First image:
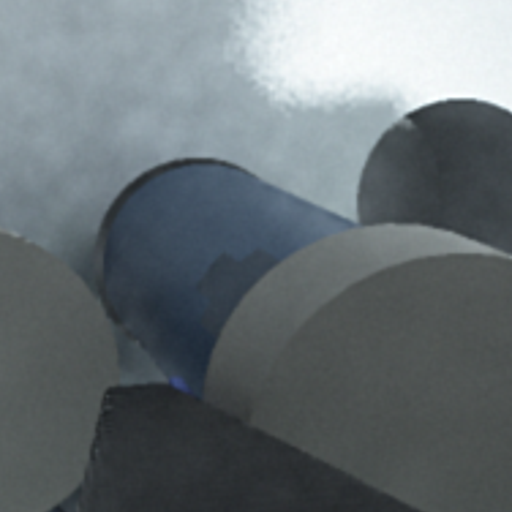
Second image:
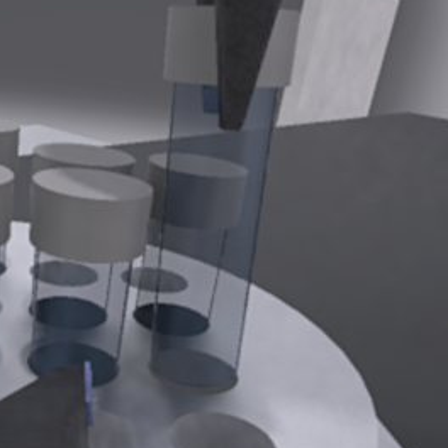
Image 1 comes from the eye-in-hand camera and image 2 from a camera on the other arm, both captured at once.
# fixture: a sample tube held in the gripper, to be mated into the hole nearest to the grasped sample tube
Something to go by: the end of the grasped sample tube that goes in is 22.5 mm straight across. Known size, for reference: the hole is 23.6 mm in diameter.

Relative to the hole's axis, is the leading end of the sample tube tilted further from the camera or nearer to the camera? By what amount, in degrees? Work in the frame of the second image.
1.2° nearer

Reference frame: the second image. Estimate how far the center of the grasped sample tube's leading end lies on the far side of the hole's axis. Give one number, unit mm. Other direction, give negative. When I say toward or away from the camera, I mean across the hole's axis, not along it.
0

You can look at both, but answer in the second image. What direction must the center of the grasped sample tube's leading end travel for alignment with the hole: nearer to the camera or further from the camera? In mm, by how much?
0 mm

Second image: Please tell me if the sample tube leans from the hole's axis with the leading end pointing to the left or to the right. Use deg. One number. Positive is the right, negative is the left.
4.2

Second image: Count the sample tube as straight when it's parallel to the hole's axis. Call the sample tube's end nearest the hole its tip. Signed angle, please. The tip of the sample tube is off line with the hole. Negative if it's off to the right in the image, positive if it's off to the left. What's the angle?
-4.2°
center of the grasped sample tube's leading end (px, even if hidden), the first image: x=200, y=261
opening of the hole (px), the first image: x=195, y=260
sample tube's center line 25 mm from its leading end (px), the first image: x=249, y=299
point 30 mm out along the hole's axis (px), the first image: x=264, y=285
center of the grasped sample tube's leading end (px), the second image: x=193, y=367
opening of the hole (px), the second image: x=192, y=370
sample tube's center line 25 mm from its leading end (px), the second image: x=203, y=276
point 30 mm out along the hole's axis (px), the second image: x=214, y=262
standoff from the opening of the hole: 1 mm
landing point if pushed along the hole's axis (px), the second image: x=192, y=371
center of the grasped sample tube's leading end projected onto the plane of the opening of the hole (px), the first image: x=198, y=260

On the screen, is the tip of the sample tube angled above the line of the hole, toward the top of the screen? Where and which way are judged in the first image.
Yes
